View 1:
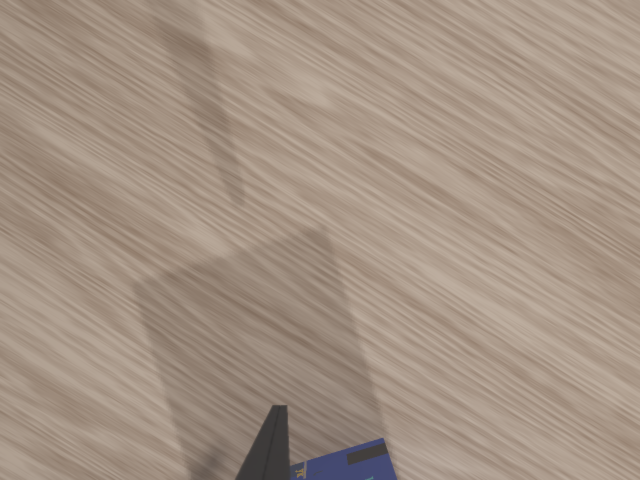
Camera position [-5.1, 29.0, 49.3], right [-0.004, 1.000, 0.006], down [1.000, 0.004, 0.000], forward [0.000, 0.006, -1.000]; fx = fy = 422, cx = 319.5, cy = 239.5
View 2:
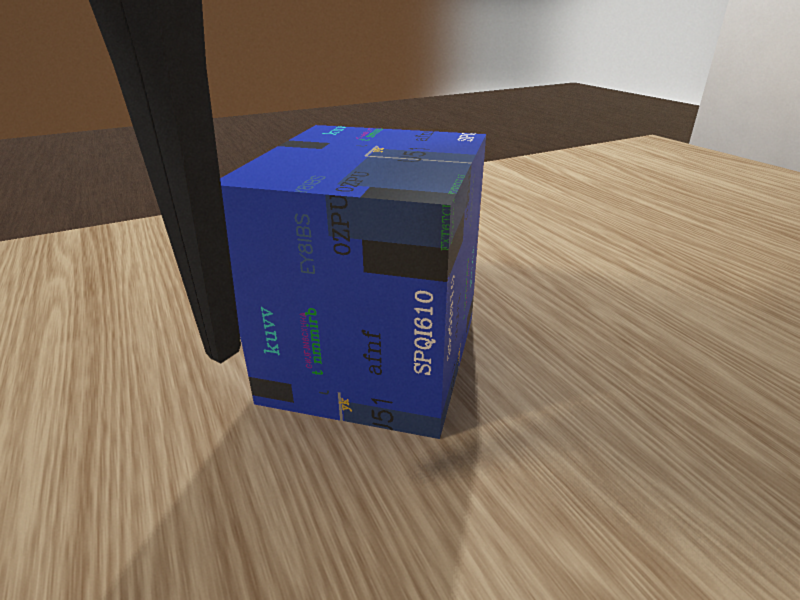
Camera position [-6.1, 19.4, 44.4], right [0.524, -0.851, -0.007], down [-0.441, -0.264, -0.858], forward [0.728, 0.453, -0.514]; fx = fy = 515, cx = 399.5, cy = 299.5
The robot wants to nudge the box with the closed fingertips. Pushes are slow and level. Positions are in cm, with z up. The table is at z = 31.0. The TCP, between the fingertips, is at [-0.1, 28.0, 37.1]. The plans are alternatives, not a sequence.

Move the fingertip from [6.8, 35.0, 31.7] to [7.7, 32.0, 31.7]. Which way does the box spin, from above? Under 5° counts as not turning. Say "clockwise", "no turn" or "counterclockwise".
no turn

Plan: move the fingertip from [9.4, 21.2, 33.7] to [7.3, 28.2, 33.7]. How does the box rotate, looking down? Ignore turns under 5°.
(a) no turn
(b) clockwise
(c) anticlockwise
b

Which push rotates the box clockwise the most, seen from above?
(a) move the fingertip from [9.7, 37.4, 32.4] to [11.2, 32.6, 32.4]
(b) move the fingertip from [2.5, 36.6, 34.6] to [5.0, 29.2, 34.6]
(a)

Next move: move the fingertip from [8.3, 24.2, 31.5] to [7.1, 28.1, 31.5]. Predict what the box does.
It slides, and turns clockwise by about 20° (seen from above).

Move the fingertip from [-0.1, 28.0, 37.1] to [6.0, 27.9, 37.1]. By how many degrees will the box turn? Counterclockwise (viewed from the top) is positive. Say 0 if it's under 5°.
8

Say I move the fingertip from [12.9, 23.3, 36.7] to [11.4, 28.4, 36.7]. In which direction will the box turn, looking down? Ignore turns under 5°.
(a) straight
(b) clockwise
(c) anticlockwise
c

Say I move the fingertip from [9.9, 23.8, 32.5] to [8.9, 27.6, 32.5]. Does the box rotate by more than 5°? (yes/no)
no

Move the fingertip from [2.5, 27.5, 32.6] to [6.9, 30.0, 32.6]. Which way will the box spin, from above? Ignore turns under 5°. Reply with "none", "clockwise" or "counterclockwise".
clockwise

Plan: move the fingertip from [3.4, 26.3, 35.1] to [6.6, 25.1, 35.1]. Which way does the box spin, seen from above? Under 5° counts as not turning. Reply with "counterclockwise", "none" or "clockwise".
counterclockwise

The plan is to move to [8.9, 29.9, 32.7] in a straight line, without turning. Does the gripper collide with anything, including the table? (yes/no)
yes
